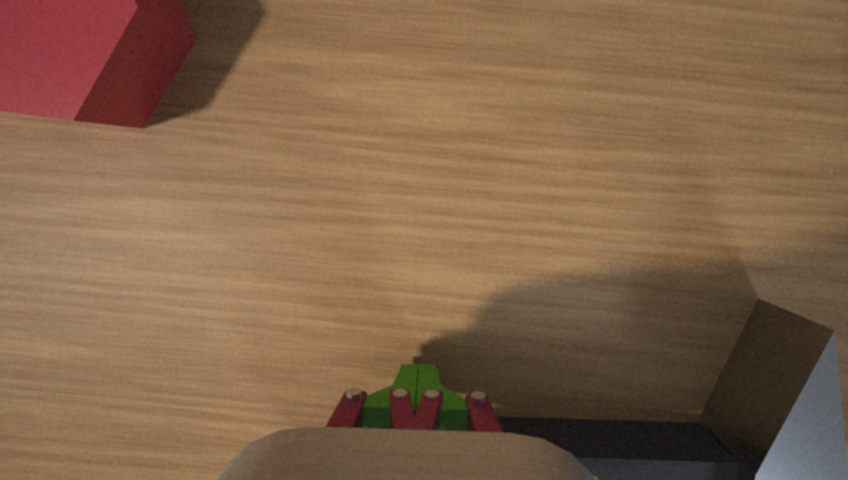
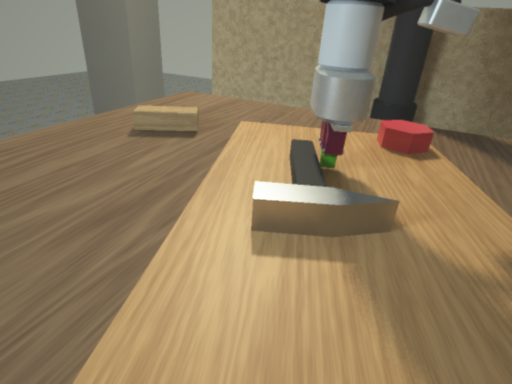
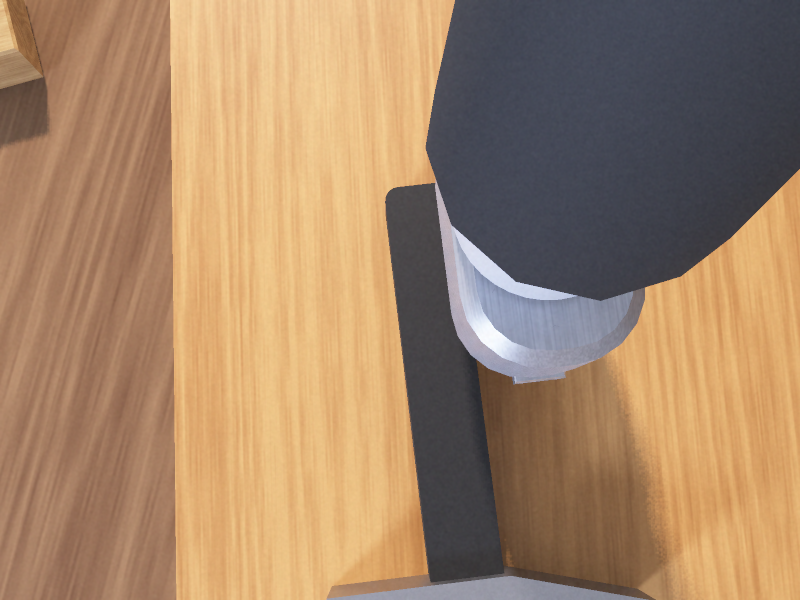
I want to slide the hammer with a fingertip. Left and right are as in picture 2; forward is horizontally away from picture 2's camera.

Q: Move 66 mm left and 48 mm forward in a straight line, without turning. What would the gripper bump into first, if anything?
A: The hammer
